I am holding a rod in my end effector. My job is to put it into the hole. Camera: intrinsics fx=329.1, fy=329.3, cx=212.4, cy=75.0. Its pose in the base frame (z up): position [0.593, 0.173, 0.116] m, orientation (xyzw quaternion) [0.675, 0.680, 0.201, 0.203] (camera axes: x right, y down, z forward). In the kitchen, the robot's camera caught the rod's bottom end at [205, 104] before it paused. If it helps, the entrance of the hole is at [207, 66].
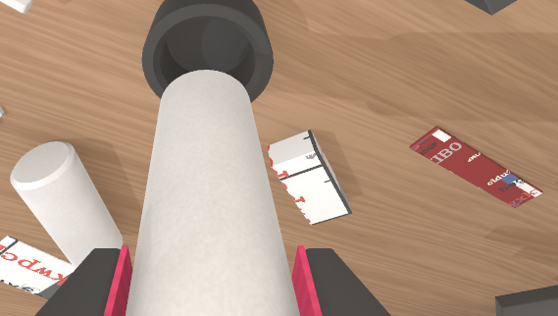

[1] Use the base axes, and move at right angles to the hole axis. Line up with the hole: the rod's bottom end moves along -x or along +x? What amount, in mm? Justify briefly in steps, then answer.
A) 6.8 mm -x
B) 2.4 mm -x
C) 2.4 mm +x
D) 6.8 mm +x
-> Move right ≈ 0.3 mm, along [0.04, 1.00, 0.00]
Move farther from the camera ≈ -6.8 mm, along [1.00, -0.04, 0.00]
x: 0.3 × 0.04 + -6.8 × 1.0 = -6.8 mm
=> A
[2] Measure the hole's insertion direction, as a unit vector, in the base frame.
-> [0.00, 0.00, -1.00]
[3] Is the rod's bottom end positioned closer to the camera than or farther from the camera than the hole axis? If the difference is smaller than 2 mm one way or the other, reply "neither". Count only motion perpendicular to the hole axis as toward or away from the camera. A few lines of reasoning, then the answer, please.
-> Tip at [205, 104], hole at [207, 66]
Gap along the axis ≈ 11.9 mm
Pushed straight in, it lands at [206, 83]
Its miss has a component of 16.7 px farther from the camera
Scale that way ≈ 2.45 px/mm
Offset = 16.7 / 2.45 = 6.8 mm
=> farther
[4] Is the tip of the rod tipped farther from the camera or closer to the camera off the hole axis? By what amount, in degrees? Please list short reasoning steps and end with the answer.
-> If it were straight, the rod would be seen about 38° from end-on
It's seen about 36° from end-on
Its rear end leans 38 - 36 = 2° closer to the camera, so its tip points farther from the camera
=> 2° farther
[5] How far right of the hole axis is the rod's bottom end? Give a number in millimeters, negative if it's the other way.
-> -0.3
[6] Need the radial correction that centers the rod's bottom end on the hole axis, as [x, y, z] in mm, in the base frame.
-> [-6.8, 0.5, 0.0]
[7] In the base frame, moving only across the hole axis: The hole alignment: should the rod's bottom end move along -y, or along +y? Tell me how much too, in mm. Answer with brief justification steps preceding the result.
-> Move right ≈ 0.3 mm, along [0.04, 1.00, 0.00]
Move farther from the camera ≈ -6.8 mm, along [1.00, -0.04, 0.00]
y: 0.3 × 1.0 + -6.8 × -0.04 = 0.6 mm
=> 0.6 mm +y
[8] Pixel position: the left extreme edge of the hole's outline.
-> [158, 65]
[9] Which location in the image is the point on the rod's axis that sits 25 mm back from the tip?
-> [207, 164]
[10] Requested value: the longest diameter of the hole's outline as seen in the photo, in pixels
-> 97
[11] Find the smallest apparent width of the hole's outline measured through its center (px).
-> 83
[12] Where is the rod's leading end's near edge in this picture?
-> [206, 72]
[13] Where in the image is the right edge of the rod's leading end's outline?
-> [243, 105]
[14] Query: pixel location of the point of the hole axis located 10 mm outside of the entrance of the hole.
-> [207, 83]
